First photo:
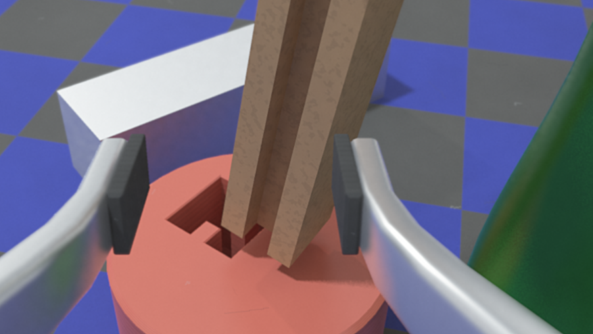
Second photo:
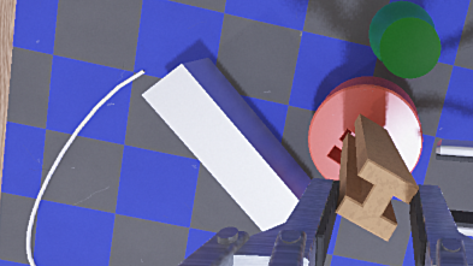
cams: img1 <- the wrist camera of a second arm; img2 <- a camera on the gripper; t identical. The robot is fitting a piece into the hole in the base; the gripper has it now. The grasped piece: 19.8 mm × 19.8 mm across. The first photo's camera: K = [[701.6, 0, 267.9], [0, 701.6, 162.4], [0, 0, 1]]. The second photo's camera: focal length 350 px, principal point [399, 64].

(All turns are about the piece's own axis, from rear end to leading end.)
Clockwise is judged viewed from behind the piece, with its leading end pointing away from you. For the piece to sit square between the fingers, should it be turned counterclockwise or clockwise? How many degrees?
Counterclockwise, 27.6°
